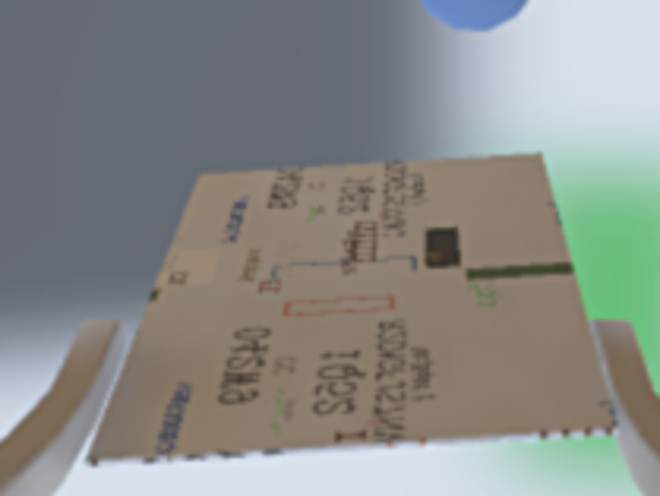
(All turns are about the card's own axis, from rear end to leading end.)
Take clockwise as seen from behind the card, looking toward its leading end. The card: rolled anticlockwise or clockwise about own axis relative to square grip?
Anticlockwise
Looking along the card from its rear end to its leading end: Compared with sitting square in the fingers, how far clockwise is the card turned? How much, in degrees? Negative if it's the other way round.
-4.1
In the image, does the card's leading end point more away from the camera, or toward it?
Away
